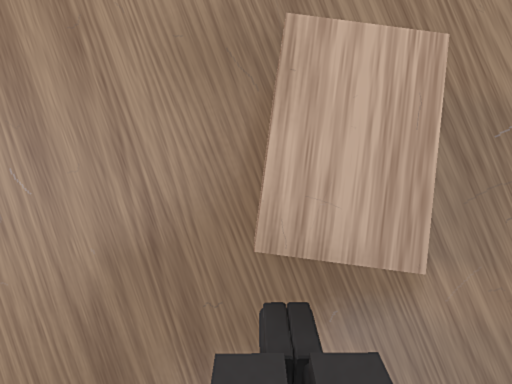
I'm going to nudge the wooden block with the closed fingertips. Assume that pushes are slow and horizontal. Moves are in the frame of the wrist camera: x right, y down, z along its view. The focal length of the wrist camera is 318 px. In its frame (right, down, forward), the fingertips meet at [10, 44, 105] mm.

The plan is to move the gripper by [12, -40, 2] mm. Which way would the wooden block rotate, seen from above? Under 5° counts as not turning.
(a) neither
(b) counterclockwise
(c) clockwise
a

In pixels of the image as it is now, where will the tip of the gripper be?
[320, 204]

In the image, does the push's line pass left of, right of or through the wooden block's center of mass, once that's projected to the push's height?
Through it

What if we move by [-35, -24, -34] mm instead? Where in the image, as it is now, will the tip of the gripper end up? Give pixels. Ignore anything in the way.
[143, 281]

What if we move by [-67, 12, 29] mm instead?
[121, 324]

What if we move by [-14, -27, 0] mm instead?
[243, 243]

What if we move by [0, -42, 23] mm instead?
[280, 196]
